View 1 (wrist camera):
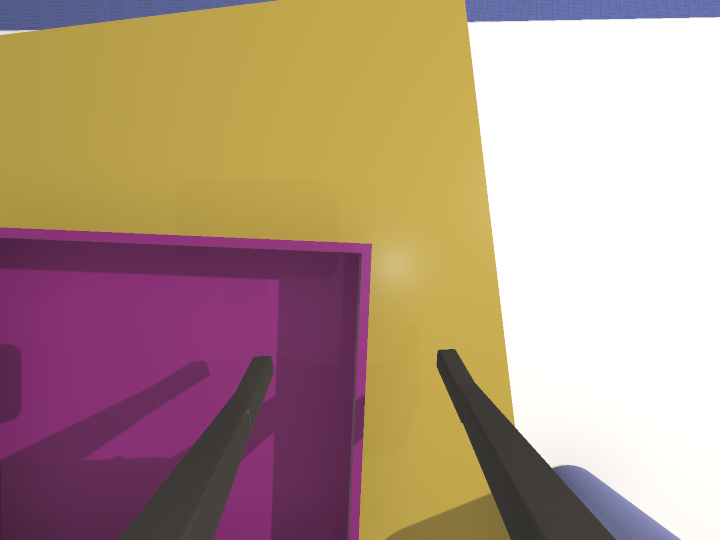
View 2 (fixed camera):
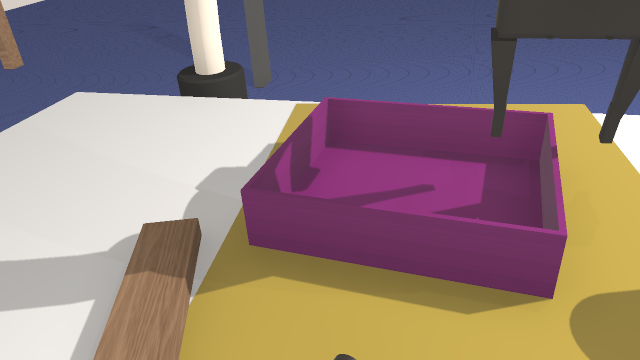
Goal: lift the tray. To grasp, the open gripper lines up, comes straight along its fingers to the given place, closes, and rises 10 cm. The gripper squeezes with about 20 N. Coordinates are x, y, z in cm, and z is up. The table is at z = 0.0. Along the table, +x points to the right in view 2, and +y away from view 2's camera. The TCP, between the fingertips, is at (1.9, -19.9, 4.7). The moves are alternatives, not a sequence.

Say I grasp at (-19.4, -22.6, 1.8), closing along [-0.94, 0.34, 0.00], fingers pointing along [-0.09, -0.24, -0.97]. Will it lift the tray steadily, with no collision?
Yes.

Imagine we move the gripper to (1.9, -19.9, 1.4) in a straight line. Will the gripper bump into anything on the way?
No.

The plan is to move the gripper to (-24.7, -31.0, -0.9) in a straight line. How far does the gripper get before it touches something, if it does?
About 4.0 cm

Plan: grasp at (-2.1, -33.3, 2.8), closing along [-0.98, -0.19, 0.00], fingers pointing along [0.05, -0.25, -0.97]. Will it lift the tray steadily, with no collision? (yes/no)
no

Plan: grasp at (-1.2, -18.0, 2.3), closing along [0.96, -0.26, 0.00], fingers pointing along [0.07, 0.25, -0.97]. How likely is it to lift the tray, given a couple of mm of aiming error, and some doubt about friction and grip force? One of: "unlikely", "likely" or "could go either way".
unlikely

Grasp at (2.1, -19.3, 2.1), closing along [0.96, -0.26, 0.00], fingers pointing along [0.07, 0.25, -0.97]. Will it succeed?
Yes.

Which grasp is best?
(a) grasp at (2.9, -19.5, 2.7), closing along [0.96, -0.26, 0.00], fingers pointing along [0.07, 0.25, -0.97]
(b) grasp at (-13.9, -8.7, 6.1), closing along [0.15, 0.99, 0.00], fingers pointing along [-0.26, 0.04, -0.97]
(a)

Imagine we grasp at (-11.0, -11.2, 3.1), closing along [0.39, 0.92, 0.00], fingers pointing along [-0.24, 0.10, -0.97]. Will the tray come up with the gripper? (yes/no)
yes

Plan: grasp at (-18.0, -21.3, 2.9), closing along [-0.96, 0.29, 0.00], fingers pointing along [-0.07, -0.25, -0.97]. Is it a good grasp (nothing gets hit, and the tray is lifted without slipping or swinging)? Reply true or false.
true

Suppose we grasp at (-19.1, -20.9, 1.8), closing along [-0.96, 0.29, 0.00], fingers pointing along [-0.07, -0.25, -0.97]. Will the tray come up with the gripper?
Yes
